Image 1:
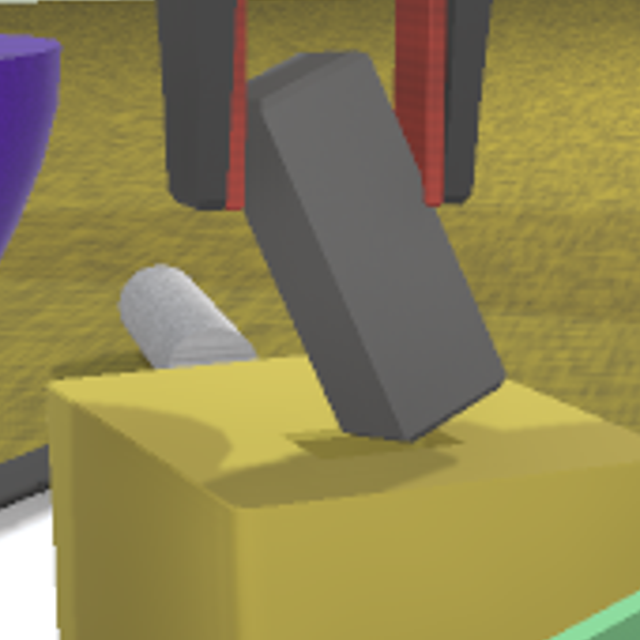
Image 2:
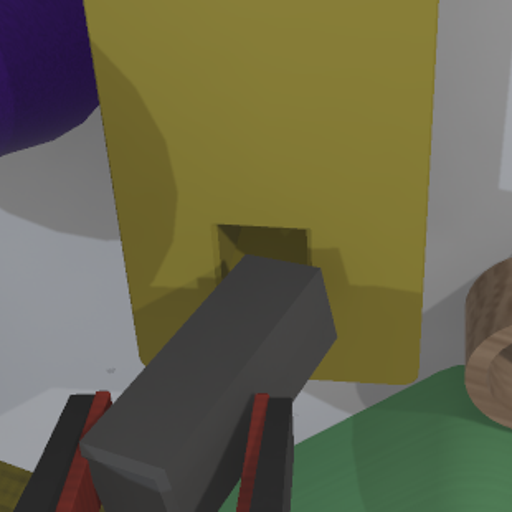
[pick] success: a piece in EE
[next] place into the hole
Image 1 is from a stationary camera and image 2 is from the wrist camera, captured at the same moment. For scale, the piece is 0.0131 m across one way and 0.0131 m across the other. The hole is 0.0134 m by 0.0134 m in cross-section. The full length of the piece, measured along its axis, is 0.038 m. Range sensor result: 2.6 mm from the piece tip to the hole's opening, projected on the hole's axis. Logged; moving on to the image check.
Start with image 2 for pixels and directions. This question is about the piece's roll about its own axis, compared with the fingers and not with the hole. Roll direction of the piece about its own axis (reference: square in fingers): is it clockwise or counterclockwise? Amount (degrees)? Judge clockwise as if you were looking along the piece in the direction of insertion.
counterclockwise, 11.9°
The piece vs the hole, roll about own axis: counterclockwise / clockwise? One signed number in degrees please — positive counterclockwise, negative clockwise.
+11.9
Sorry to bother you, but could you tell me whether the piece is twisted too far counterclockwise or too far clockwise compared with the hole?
Counterclockwise
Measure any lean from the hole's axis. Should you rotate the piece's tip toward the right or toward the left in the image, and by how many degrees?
Toward the left, 21.4°
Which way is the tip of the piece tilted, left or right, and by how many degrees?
Right, 21.4 degrees
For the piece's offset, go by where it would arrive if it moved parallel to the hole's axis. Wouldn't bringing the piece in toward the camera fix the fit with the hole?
Yes
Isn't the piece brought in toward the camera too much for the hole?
No
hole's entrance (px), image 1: (370, 439)
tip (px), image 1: (427, 412)
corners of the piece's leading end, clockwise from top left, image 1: (356, 435), (441, 382), (499, 388), (412, 443)
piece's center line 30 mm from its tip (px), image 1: (311, 146)
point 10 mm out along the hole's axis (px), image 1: (367, 341)
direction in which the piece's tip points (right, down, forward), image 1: [0.36, 0.90, 0.25]
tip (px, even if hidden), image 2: (294, 291)
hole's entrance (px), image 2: (262, 263)
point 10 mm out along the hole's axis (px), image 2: (249, 313)
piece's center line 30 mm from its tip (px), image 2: (171, 449)
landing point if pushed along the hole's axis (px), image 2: (297, 278)
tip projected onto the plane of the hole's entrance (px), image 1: (428, 437)
